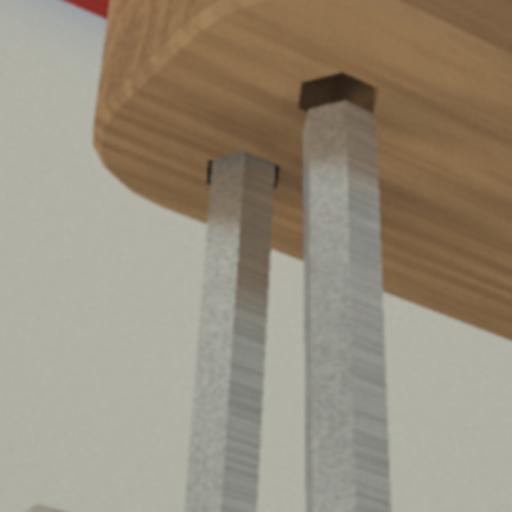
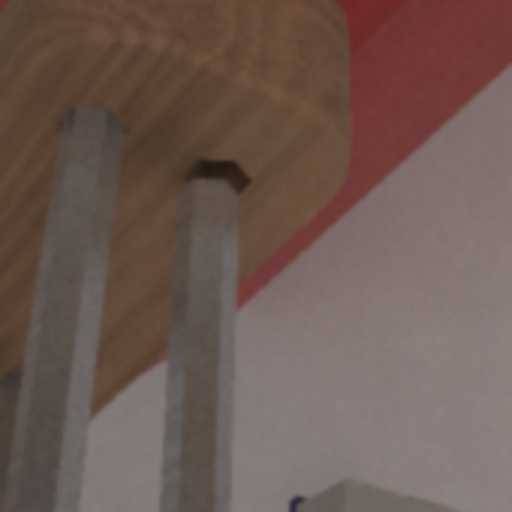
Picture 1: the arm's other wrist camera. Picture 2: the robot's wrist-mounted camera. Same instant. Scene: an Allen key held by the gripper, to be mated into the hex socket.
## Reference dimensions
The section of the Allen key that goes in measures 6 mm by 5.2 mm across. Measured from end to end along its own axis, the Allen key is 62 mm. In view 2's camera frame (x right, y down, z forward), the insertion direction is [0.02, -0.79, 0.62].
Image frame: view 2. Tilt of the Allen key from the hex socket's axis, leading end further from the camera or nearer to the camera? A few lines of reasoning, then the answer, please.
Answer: Leading end at (208,192)
30 mm back along its center line: (196,477)
If it were straight, that would be at (189,471)
The difference has a component of 5.7 px further from the camera
At about 5.1 px/mm, that's 5.7 / 5.1 = 1.1 mm
Its rear end leans asin(1.1 / 30) = 2° that way, so its leading end points nearer to the camera
Answer: nearer
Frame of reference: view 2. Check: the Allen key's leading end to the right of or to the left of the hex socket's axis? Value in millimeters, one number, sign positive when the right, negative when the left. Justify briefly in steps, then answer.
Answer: Leading end at (208,192), hex socket at (217,179)
Gap along the axis ≈ 1.5 mm
Pushed straight in, it lands at (209,180)
Its miss has a component of 7.6 px to the left
Scale that way ≈ 10.16 px/mm
Offset = 7.6 / 10.16 = 0.7 mm
Answer: -0.7
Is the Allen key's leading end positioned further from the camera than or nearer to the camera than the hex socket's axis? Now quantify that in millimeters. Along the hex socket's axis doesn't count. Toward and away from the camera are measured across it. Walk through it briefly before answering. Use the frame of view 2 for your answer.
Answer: View 2: leading end at (208,192), hex socket at (217,179)
View 1: leading end at (339,119), hex socket at (337,98)
Let g be the gap along the axis, d the offset away from view 2's camera, and s the offset to the right in view 2
s ≈ -0.7 mm
In view 2 it looks 1.3 mm out along the axis: 0.78 g + 0.63 d = 1.3
In view 1 it looks 0.2 mm across the axis (right is positive): 0.99 d + 0.13 s = 0.2
Solving: g = 1.4 mm, d = 0.3 mm
Answer: 0.3 mm further
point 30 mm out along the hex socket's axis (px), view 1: (327,457)
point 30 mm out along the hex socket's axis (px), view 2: (199,455)
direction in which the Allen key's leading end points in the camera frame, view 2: [0.00, -0.81, 0.59]
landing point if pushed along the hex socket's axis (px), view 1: (339,104)
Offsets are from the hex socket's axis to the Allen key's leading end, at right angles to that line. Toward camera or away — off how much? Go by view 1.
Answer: 0.8 mm away from the camera.
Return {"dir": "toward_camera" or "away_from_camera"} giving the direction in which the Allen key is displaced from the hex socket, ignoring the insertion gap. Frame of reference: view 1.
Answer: {"dir": "away_from_camera"}
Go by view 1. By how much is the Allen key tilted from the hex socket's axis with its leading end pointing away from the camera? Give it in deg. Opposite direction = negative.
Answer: 1
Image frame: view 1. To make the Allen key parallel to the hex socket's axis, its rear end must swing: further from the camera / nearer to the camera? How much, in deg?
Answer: 1° further
